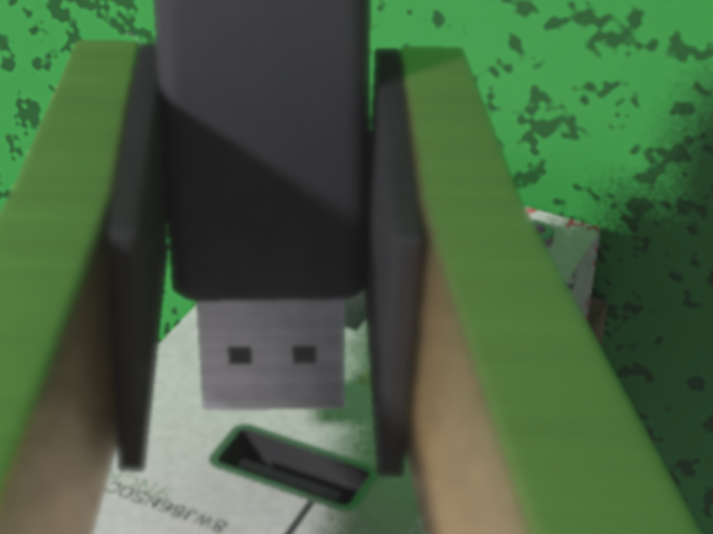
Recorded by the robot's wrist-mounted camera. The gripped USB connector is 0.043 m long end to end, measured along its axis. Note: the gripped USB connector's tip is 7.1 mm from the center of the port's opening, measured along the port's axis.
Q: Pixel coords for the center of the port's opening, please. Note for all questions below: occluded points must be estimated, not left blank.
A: [293, 466]
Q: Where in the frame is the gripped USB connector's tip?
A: [273, 395]
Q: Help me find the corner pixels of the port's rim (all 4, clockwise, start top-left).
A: [242, 428], [372, 471], [347, 507], [214, 461]
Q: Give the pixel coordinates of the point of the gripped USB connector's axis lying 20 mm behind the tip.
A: [267, 189]
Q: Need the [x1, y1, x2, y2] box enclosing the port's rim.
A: [214, 428, 372, 507]
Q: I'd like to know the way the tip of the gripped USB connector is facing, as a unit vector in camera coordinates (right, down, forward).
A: [0.03, 0.86, 0.50]
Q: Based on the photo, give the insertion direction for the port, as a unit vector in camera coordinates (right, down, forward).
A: [-0.01, 0.84, 0.54]
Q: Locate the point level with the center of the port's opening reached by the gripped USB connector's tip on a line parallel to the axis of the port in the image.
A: [272, 459]
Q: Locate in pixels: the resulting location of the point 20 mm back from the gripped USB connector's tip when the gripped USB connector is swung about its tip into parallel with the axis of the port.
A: [279, 194]
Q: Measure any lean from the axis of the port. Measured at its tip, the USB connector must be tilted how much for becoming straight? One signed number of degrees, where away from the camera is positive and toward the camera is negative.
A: +2°
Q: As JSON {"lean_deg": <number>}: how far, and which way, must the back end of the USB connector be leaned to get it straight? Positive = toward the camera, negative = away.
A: {"lean_deg": 2}
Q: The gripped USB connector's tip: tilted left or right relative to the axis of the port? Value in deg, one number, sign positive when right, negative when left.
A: 3
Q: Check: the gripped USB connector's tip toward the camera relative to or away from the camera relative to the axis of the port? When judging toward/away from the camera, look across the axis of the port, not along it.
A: Away
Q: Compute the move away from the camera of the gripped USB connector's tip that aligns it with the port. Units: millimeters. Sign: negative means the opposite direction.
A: -1
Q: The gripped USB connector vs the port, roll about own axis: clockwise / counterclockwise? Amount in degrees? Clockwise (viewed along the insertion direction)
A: 26° counterclockwise
